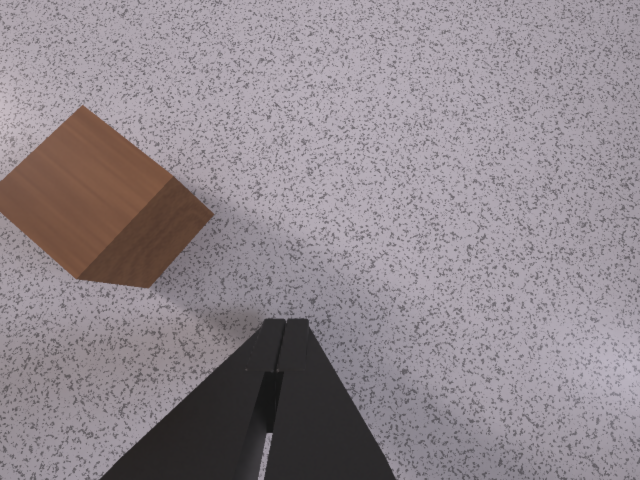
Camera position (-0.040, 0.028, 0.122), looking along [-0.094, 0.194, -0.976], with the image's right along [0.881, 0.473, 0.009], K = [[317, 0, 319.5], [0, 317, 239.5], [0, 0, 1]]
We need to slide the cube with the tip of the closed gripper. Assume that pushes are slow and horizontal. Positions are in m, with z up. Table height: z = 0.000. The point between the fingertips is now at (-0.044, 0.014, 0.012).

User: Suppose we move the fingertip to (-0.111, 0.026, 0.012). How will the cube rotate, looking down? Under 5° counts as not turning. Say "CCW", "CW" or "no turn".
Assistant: no turn

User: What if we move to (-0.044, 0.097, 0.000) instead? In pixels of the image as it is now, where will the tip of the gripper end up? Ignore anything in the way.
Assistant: (386, 158)

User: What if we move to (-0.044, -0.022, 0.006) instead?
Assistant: (234, 442)
